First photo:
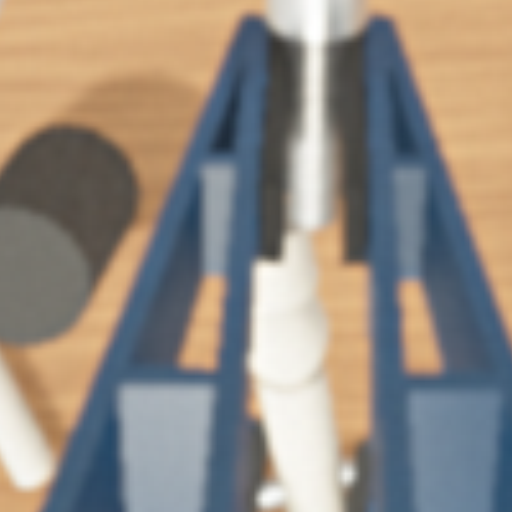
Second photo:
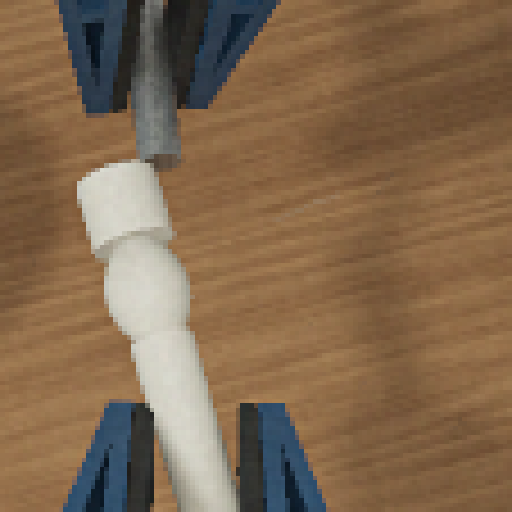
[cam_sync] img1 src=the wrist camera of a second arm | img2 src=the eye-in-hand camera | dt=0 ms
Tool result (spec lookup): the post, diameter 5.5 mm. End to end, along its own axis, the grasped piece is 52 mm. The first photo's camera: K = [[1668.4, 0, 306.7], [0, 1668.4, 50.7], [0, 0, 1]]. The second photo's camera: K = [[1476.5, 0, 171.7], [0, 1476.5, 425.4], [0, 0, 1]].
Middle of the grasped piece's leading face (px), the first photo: (259, 218)
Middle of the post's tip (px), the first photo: (313, 213)
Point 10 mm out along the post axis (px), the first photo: (312, 286)
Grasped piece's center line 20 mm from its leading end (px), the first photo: (288, 359)
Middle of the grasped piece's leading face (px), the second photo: (115, 178)
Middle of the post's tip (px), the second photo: (160, 162)
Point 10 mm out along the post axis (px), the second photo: (169, 238)
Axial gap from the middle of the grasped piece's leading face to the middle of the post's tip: 1 mm
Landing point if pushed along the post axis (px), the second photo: (113, 168)
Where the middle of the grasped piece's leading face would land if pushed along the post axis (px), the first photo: (259, 208)
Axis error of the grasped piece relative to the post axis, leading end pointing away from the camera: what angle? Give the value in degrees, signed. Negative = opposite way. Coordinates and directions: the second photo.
-0.4
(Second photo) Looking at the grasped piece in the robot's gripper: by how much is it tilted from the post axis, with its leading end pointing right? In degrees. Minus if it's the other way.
-9.4
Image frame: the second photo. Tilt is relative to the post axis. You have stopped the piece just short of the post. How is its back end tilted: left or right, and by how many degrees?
Right, 9.4°
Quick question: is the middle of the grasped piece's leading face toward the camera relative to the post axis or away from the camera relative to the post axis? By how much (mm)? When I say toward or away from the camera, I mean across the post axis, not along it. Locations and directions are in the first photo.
1 mm away
